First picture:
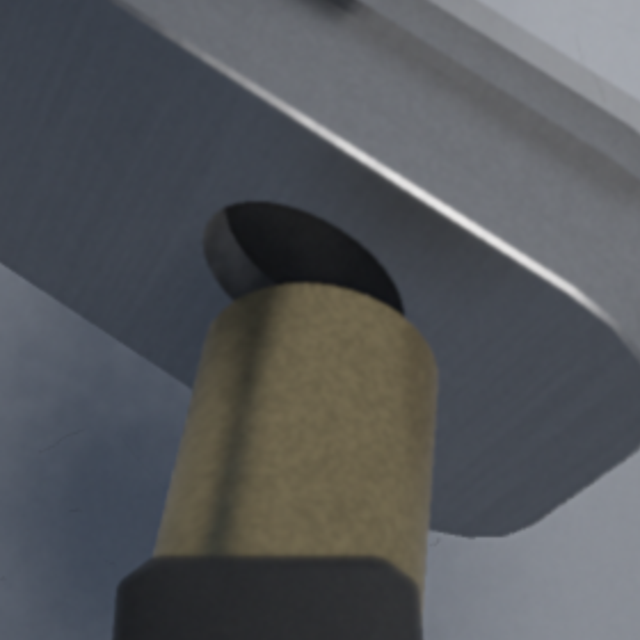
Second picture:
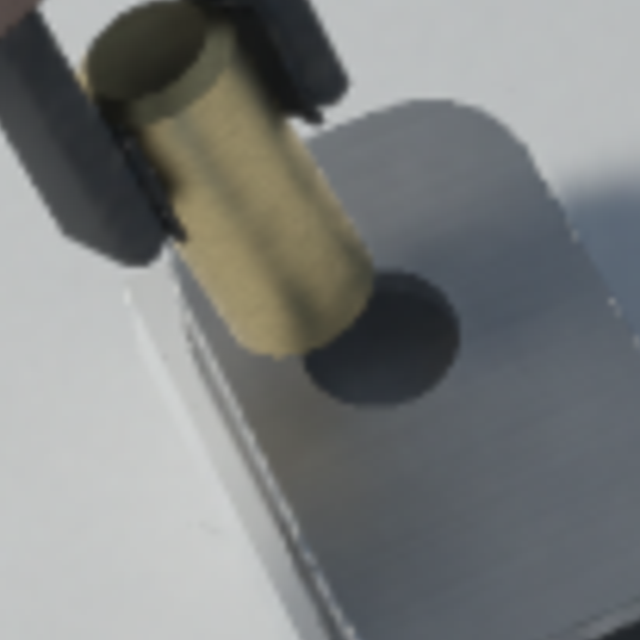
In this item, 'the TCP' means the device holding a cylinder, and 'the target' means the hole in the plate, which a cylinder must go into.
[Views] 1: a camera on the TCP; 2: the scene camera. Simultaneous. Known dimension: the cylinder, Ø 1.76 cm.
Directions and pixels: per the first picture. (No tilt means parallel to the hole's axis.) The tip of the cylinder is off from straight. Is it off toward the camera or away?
away
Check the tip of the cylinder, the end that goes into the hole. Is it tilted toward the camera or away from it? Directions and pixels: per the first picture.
Away from it
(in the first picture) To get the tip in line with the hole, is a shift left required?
yes
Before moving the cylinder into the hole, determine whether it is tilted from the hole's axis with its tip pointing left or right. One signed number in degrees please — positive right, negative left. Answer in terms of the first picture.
-14
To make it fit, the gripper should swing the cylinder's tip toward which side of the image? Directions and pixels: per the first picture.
Right
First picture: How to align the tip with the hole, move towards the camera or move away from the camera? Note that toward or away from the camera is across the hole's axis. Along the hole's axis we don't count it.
away
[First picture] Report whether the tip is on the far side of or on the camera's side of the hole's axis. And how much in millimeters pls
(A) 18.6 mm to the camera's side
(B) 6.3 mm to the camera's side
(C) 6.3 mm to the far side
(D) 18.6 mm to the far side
B
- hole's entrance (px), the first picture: [300, 281]
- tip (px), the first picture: [322, 347]
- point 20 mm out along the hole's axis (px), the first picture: [191, 487]
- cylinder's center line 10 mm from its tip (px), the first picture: [305, 460]
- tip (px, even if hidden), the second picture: [306, 301]
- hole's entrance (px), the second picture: [379, 338]
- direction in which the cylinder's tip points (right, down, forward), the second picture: [0.28, 0.62, 0.73]
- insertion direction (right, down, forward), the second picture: [0.00, 0.57, 0.82]
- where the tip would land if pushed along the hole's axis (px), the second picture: [314, 340]
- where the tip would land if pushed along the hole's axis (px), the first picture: [363, 265]
